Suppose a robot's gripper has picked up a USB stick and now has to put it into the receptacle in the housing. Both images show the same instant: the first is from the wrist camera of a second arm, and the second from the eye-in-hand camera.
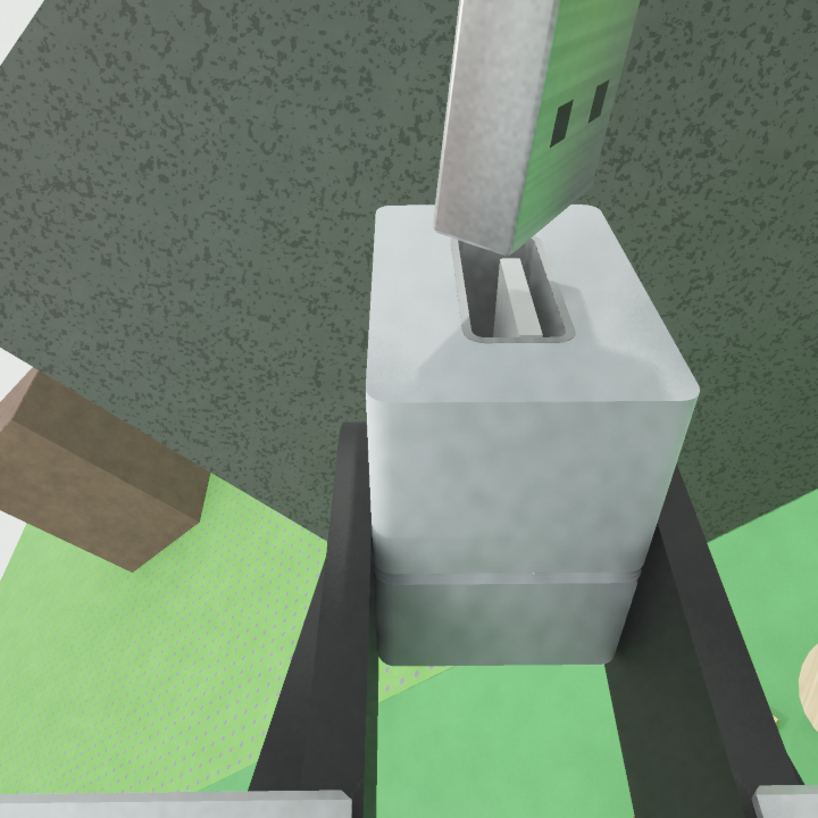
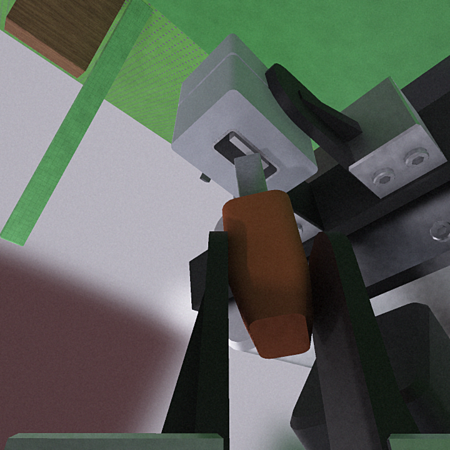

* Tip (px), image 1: (517, 209)
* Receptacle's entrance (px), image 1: (506, 282)
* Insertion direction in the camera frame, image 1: [0.00, 0.78, 0.62]
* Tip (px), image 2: (252, 181)
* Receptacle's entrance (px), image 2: (246, 158)
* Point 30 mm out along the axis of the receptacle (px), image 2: (252, 294)
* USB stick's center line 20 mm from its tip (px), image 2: (268, 266)
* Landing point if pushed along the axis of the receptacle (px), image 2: (251, 163)
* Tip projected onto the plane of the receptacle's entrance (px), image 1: (509, 294)

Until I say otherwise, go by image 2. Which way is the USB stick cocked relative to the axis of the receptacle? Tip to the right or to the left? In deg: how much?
4° left

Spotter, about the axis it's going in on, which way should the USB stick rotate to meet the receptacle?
Counterclockwise

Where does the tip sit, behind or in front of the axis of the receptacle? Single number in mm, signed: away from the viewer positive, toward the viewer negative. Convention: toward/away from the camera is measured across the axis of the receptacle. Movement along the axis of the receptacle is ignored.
1.2

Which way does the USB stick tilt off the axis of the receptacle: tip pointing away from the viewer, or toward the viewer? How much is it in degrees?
3° away

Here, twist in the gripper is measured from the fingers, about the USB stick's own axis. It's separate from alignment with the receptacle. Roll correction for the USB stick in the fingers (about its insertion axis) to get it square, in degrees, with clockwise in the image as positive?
14°

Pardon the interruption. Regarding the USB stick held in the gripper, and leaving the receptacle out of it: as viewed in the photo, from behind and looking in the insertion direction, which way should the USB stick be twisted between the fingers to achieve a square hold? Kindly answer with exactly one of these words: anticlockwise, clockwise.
clockwise

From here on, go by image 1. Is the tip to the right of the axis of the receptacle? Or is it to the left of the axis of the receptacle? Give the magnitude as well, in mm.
0.2 mm right

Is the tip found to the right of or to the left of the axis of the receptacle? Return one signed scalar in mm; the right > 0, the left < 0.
0.2
